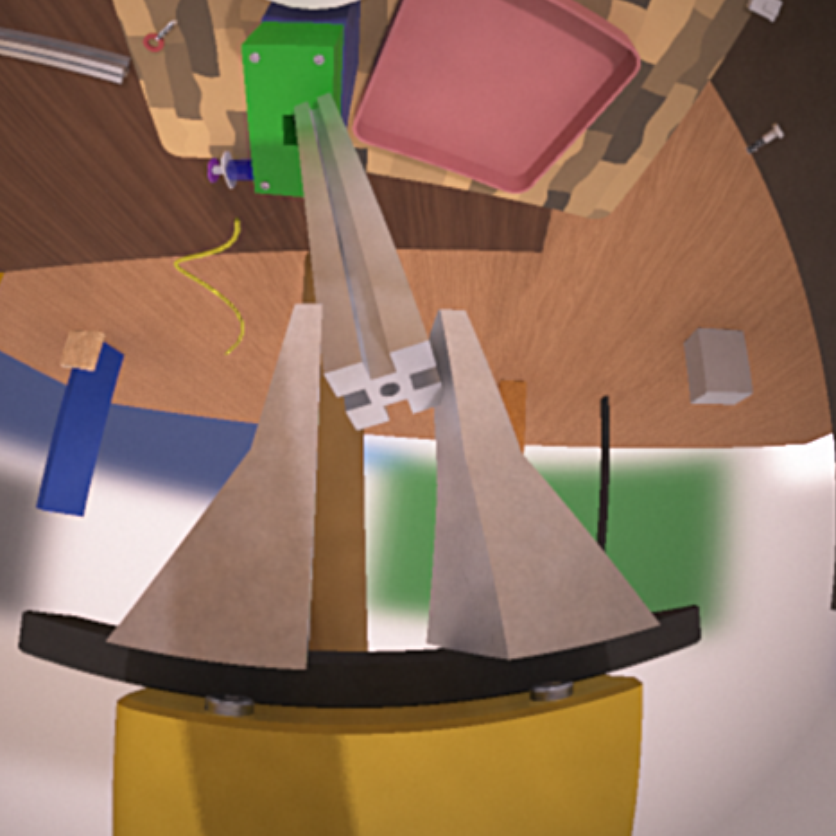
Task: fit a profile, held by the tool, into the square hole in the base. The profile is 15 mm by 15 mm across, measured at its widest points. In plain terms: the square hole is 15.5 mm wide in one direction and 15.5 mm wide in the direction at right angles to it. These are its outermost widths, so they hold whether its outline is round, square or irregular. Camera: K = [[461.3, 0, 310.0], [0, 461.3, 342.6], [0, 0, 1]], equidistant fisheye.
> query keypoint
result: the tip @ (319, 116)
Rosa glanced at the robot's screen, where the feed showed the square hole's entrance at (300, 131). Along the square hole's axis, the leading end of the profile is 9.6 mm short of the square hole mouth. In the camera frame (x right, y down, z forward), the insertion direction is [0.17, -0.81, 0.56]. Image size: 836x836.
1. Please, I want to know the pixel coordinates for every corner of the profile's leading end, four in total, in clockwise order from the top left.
(293, 106), (330, 92), (343, 125), (308, 138)

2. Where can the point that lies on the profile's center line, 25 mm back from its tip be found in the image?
(324, 135)

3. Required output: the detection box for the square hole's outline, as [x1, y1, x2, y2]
[282, 114, 318, 147]

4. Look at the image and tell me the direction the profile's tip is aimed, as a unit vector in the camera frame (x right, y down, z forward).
[-0.06, -0.69, 0.72]

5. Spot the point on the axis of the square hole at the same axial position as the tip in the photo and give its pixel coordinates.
(296, 141)

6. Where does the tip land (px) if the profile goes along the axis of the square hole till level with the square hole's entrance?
(322, 105)

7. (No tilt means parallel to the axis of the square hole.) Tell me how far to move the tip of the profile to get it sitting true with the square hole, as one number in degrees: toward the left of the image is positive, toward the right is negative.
-9°

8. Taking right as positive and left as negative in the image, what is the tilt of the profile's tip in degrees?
-9°

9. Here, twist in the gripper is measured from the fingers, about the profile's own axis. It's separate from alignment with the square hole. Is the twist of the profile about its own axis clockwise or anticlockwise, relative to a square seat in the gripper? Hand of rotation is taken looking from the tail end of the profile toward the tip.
anticlockwise

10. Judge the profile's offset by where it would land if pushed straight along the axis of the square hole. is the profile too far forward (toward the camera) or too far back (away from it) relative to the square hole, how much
too far forward, 15.3 mm

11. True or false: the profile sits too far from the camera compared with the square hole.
False

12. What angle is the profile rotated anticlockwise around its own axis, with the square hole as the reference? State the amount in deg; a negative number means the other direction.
+22

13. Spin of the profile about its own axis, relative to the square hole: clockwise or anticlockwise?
anticlockwise

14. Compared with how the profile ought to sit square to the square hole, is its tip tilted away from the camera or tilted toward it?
Away from the camera

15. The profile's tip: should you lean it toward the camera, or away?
toward
